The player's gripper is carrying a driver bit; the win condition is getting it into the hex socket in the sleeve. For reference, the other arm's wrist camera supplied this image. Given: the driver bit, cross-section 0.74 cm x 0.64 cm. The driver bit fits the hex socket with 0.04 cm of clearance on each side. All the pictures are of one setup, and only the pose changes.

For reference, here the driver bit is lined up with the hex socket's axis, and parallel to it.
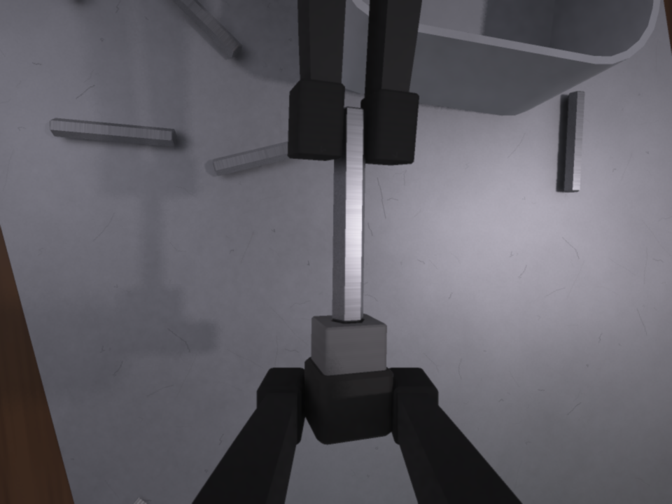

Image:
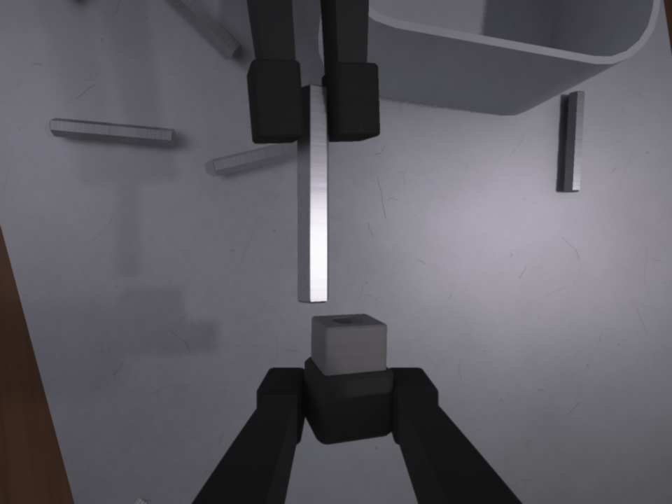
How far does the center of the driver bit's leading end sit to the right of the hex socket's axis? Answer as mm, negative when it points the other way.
-8
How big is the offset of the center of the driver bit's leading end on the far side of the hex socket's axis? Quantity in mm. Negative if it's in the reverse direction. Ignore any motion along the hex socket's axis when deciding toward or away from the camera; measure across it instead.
-2
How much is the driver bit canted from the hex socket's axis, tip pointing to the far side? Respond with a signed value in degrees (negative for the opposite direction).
-2
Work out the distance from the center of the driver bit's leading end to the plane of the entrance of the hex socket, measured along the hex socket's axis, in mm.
4 mm

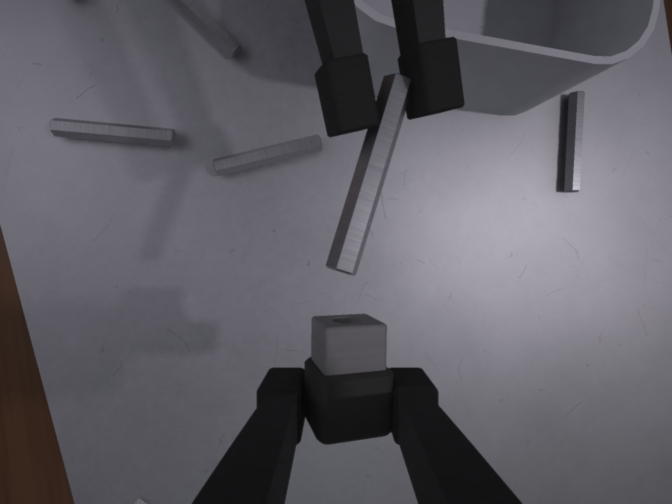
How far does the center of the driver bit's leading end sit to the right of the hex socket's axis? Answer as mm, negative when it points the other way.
-2
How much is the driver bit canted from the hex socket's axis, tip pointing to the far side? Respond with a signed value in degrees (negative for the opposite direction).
-6
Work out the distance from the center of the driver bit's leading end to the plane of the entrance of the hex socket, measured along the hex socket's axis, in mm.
11 mm

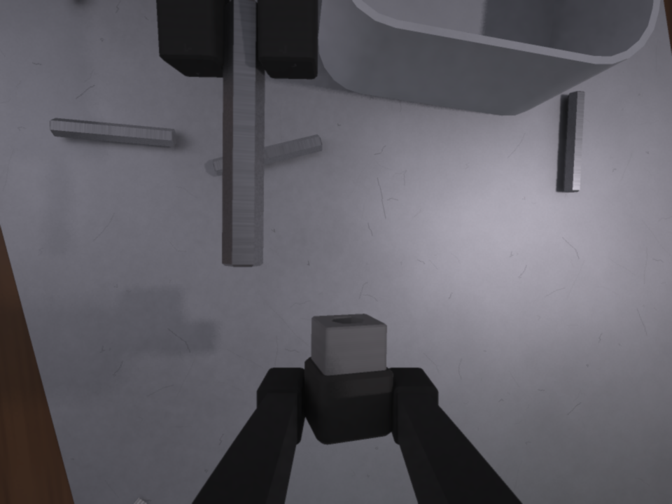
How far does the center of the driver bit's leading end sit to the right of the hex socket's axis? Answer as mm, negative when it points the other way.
-21
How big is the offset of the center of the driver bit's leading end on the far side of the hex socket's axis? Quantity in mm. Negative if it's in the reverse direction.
-14
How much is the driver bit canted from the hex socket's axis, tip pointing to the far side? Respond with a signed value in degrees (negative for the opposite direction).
0
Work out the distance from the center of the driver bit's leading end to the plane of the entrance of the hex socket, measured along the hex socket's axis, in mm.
13 mm

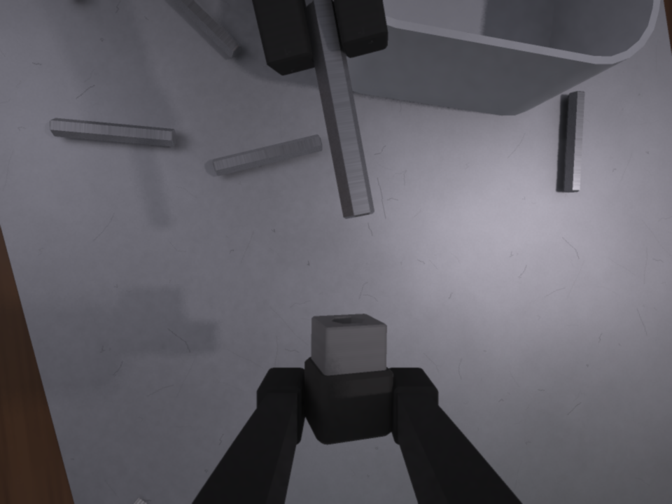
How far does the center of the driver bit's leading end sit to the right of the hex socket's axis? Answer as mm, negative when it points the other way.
2
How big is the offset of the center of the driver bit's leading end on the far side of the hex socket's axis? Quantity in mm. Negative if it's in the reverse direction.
1
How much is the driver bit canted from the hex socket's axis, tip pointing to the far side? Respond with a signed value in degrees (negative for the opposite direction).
3
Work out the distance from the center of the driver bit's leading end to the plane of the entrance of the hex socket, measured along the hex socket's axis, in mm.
23 mm

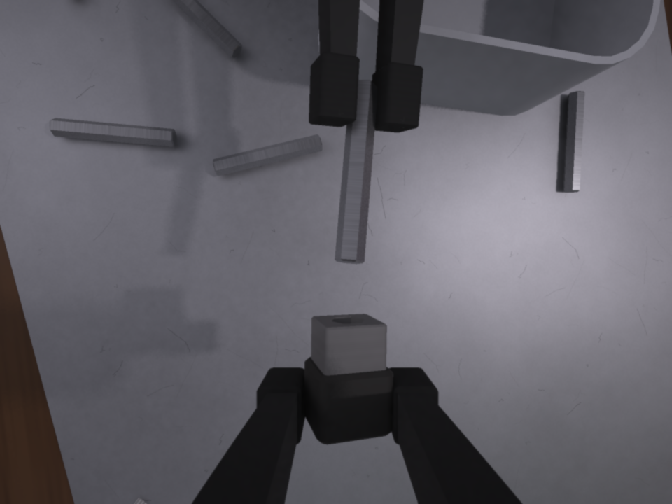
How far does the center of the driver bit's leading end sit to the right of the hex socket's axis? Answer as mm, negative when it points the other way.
0
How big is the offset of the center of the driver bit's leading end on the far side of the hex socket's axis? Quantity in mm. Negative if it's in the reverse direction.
9
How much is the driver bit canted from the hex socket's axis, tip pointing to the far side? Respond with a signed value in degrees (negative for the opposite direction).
-9
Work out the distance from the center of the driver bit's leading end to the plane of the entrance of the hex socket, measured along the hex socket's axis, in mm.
12 mm

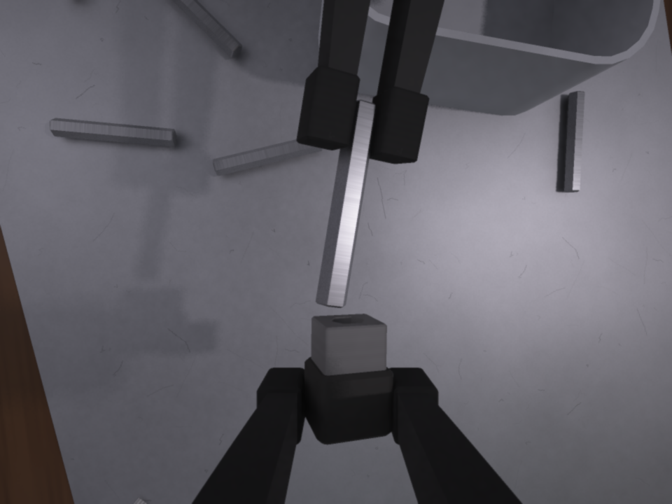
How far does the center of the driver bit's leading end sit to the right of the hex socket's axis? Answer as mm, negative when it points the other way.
-4
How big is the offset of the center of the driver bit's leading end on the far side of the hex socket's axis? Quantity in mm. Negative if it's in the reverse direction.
1
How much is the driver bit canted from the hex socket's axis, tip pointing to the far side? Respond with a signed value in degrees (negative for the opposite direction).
-2
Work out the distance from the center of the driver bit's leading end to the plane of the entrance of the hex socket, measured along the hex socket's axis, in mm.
3 mm

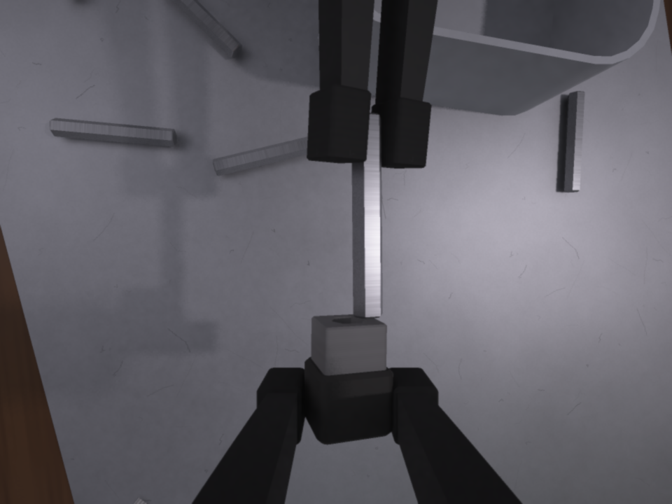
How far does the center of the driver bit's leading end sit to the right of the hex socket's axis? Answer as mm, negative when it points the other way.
5
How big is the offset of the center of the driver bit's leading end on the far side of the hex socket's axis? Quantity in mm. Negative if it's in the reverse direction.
4
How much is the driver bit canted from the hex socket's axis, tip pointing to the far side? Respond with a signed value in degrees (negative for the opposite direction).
-1
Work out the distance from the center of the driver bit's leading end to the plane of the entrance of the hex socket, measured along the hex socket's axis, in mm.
0 mm
